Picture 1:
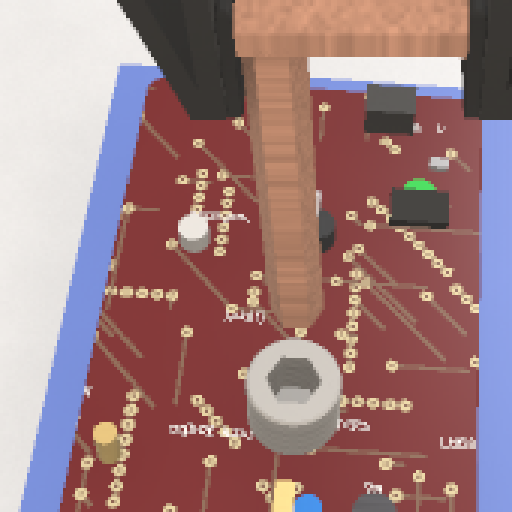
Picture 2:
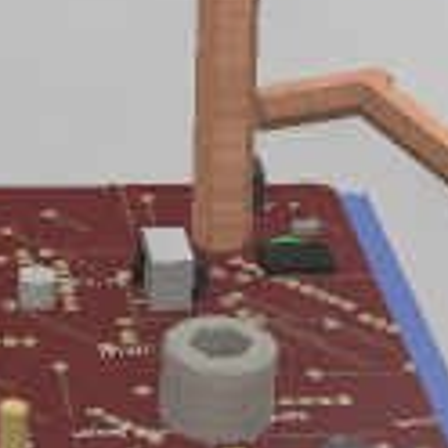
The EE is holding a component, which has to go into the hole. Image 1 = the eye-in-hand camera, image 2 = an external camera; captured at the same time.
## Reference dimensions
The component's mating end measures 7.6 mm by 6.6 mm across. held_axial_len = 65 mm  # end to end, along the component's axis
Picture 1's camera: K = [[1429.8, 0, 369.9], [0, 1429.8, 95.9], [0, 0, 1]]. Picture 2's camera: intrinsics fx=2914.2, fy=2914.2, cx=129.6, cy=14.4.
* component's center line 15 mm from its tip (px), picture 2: (224, 131)
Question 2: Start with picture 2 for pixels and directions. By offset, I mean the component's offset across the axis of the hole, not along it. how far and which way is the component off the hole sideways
0.9 mm left
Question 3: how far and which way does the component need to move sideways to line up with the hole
0.9 mm right
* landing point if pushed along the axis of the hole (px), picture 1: (297, 349)
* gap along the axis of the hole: 11.4 mm
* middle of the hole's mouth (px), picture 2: (220, 342)
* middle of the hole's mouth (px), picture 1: (293, 380)
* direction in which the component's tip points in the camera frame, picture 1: [0.01, 0.63, 0.78]
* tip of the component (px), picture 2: (221, 241)
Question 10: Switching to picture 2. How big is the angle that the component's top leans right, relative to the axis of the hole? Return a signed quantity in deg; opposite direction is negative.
-2.5
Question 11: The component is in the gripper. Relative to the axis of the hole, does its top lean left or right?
left
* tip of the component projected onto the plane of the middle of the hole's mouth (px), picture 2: (215, 322)
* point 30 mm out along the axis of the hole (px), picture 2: (238, 122)
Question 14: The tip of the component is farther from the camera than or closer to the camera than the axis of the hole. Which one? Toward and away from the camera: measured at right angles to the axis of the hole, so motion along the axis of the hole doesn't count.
farther
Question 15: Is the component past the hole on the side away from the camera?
Yes
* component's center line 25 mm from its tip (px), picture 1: (288, 210)
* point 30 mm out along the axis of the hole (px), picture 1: (293, 269)
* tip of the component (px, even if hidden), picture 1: (297, 310)
